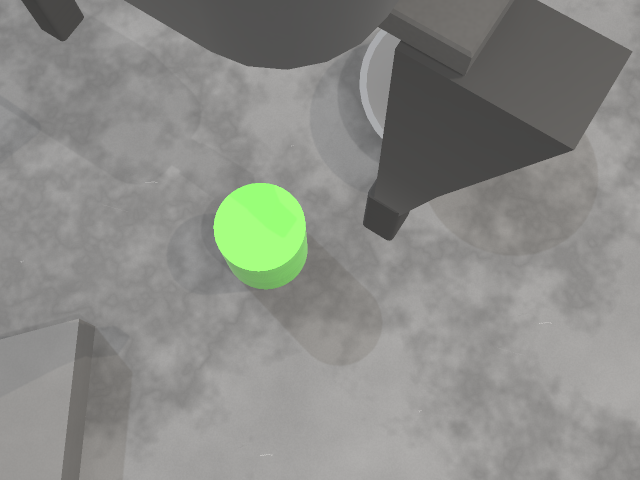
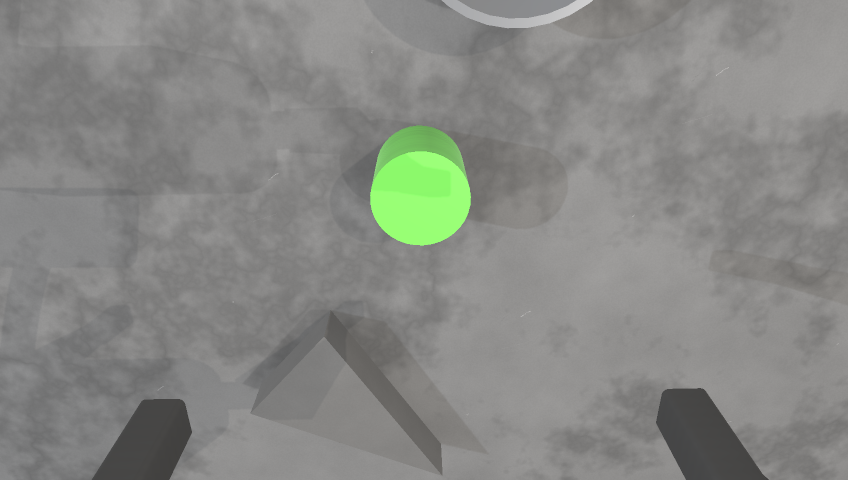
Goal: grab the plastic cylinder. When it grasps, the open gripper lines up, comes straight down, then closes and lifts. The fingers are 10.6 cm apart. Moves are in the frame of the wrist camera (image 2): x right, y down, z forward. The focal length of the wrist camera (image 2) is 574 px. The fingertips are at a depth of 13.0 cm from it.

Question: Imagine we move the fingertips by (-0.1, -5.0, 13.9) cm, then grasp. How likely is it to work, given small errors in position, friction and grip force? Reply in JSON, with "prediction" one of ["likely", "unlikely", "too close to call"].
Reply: {"prediction": "unlikely"}

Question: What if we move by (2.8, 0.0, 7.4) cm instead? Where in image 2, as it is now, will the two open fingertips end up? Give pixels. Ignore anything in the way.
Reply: (353, 352) and (652, 346)

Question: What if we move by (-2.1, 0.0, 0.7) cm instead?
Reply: (113, 406) and (557, 397)

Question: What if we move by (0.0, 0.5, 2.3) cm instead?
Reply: (225, 407) and (622, 399)

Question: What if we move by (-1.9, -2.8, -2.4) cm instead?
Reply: (32, 303) and (608, 292)
